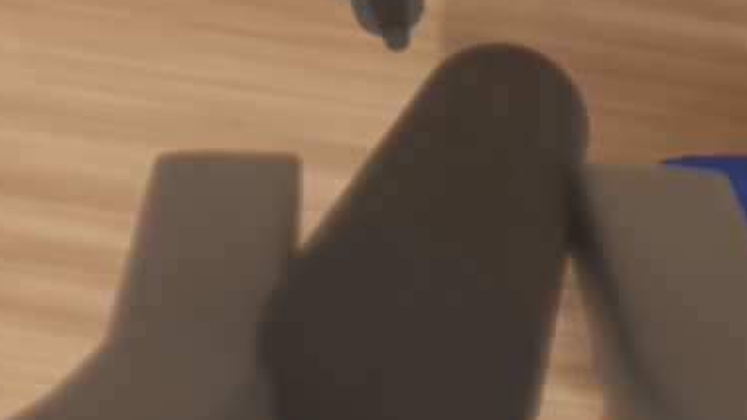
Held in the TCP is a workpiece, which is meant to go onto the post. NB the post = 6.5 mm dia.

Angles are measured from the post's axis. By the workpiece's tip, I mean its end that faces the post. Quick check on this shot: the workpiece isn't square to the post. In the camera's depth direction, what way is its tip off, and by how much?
Away from the camera, 15°
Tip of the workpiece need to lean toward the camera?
Yes
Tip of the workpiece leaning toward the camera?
No
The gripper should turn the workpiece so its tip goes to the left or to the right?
So the tip goes to the left.
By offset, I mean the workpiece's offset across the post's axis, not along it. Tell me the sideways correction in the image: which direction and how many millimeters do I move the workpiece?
Left, 5 mm
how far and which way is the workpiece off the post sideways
5 mm right
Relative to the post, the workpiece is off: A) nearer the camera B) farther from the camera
B
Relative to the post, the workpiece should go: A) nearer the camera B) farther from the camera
A
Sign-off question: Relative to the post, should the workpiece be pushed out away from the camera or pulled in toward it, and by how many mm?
In toward the camera, 2 mm
